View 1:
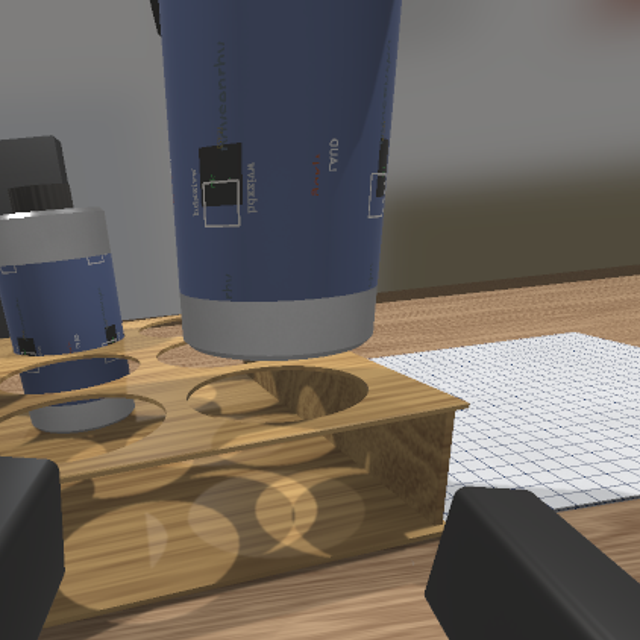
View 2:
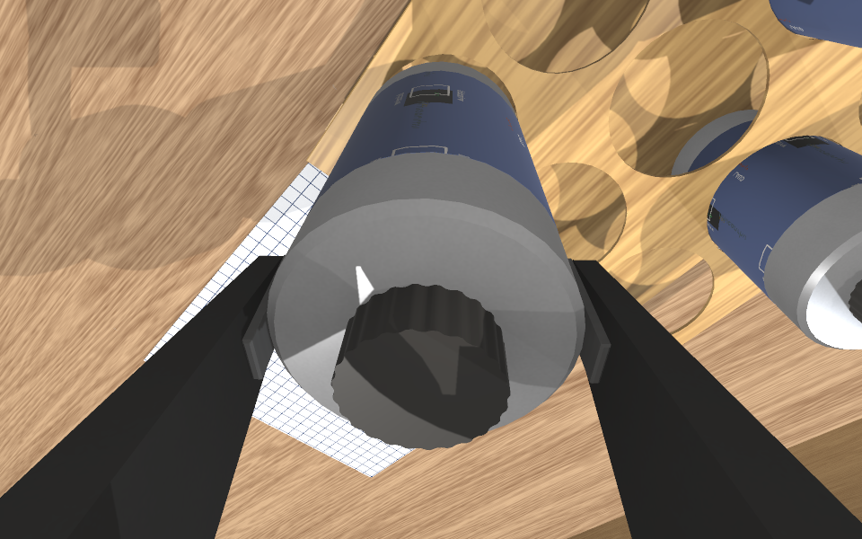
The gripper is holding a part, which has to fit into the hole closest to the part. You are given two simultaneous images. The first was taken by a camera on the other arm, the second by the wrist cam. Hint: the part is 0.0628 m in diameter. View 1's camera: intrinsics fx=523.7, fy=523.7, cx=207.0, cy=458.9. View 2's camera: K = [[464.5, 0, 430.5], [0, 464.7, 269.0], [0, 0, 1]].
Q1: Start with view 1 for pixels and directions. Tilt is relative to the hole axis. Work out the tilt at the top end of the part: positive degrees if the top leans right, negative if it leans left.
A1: +2.4°

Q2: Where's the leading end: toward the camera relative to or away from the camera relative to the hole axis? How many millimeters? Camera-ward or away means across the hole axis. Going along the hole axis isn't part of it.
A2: toward, 2.6 mm

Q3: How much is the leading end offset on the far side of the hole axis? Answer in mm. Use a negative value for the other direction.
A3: -2.6

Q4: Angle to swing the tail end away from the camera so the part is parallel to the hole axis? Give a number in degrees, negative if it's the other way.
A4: 0.6
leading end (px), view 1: (275, 337)
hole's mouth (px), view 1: (275, 390)
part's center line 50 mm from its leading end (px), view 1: (276, 169)
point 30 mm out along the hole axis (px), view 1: (272, 303)
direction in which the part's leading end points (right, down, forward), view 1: [0.05, 0.90, 0.43]
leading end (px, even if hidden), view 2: (439, 145)
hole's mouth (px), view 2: (443, 134)
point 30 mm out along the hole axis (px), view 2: (445, 159)
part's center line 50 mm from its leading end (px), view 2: (435, 202)
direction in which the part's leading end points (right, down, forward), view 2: [0.04, -0.57, 0.82]
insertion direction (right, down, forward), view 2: [0.00, -0.56, 0.83]
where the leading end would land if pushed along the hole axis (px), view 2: (439, 130)
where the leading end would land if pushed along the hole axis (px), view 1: (277, 392)
